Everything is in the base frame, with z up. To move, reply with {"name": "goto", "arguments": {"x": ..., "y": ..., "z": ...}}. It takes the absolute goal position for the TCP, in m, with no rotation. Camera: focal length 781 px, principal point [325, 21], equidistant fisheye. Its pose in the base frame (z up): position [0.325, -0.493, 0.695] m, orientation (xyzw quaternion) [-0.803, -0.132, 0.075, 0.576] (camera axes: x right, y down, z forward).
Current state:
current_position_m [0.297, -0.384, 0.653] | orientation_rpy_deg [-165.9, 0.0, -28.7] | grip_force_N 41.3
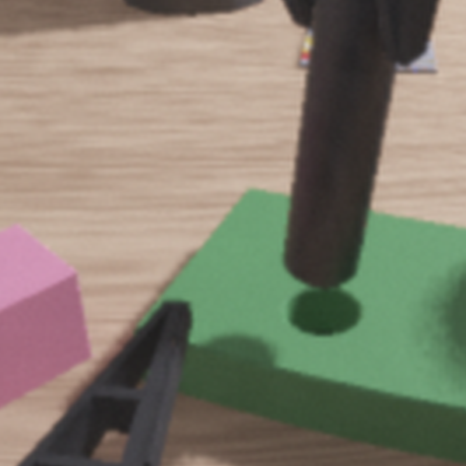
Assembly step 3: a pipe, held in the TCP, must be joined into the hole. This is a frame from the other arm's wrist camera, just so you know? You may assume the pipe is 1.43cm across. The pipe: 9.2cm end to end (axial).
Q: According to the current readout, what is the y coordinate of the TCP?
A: -0.384 m

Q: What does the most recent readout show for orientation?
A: [-165.9, 0.0, -28.7]

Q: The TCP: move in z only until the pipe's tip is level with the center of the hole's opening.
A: {"name": "goto", "arguments": {"x": 0.297, "y": -0.384, "z": 0.638}}
